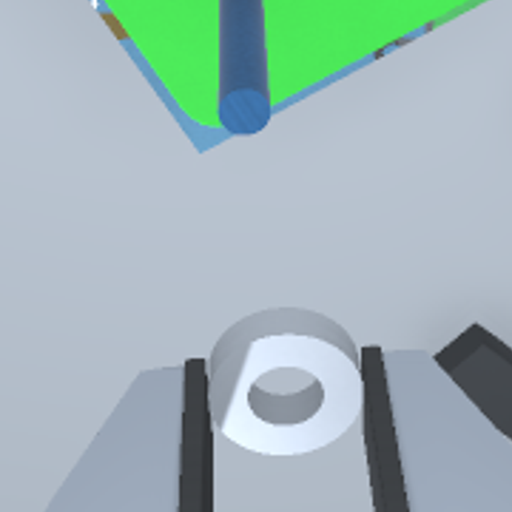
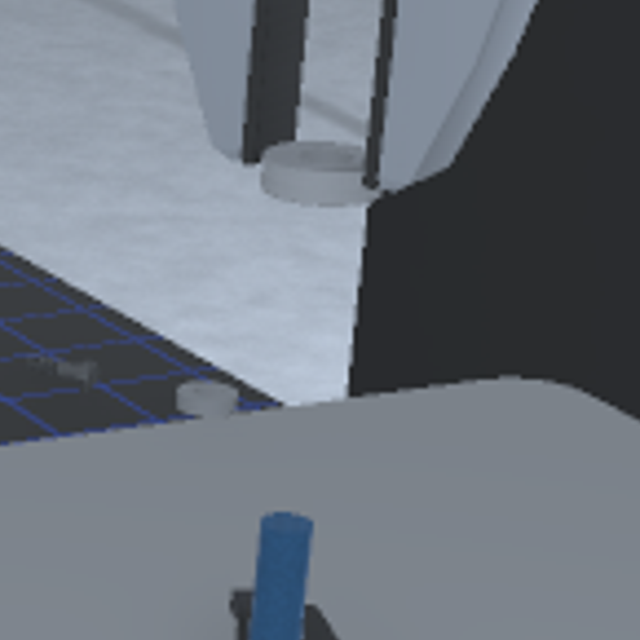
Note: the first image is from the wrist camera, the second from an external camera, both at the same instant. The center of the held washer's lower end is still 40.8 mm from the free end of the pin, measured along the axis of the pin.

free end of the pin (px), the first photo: [244, 112]
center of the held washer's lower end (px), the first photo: [283, 366]
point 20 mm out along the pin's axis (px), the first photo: [247, 200]
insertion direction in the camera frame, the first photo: [-0.06, -0.45, 0.89]
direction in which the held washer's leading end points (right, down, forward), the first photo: [-0.06, -0.45, 0.89]
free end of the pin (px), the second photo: [286, 522]
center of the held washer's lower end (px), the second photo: [320, 190]
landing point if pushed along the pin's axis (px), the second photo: [287, 504]
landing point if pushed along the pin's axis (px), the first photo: [270, 149]
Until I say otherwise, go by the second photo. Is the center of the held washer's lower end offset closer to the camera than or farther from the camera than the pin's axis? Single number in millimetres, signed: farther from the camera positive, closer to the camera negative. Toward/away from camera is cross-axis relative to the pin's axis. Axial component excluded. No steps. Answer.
6.1
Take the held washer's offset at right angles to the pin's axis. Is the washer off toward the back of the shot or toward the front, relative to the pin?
Toward the back
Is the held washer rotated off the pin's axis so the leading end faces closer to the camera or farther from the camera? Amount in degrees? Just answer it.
0°
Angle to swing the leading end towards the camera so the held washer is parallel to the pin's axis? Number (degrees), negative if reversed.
0
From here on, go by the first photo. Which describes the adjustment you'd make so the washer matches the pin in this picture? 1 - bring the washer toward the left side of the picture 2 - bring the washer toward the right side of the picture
1
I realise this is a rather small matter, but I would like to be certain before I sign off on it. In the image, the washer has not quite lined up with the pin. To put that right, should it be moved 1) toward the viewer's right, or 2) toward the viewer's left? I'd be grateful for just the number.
2
